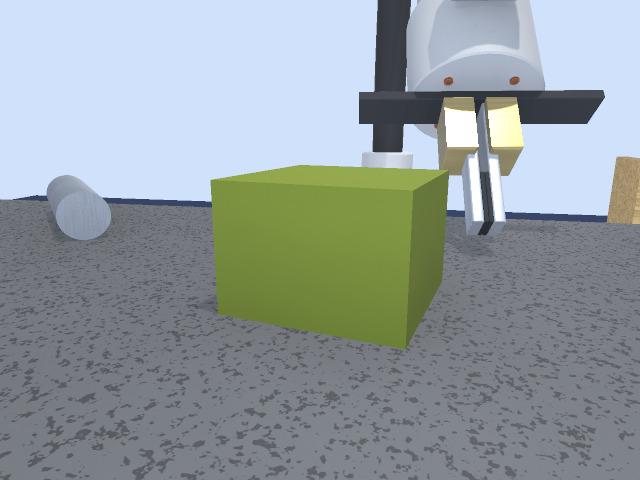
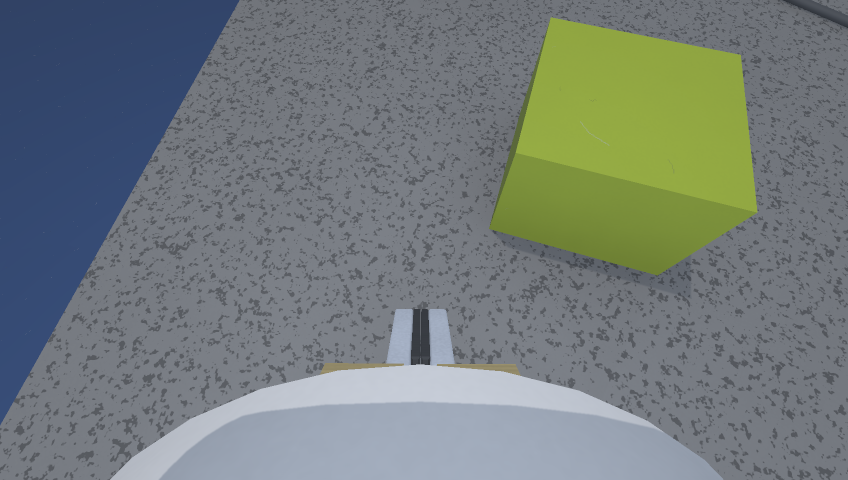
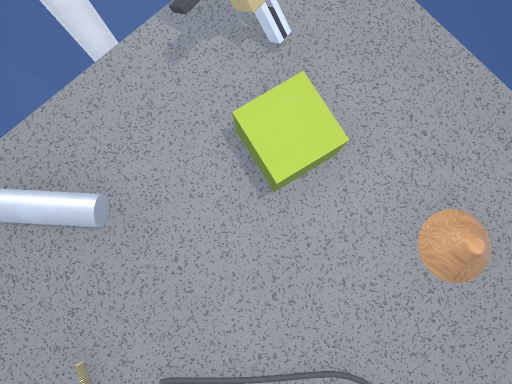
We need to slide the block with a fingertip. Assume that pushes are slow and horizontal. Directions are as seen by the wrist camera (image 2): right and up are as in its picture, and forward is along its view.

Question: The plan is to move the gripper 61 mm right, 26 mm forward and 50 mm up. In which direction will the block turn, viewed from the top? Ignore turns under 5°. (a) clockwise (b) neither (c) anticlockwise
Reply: b

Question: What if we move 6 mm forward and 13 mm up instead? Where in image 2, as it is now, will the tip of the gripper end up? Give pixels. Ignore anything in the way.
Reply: (420, 288)

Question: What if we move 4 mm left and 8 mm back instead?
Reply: (408, 338)

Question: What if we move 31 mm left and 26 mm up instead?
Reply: (320, 248)

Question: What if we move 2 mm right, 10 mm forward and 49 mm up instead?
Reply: (427, 180)

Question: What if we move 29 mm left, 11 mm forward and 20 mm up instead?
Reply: (337, 265)
